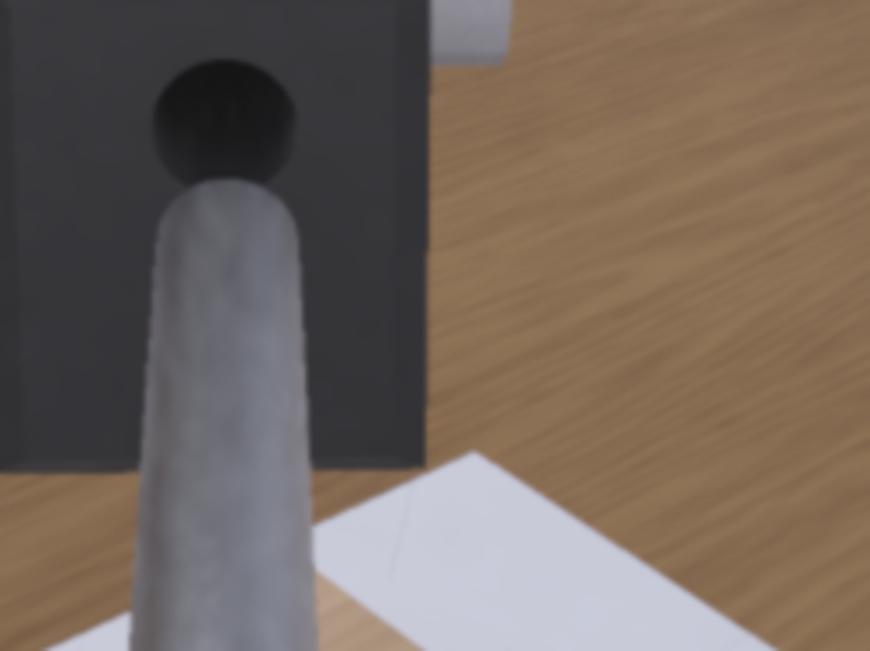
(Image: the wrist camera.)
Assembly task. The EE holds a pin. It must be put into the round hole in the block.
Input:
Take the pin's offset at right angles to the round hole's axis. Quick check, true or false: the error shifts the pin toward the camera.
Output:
False
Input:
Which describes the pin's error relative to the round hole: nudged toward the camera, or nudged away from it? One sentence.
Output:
It's nudged away from the camera.
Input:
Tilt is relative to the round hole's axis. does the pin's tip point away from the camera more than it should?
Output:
no
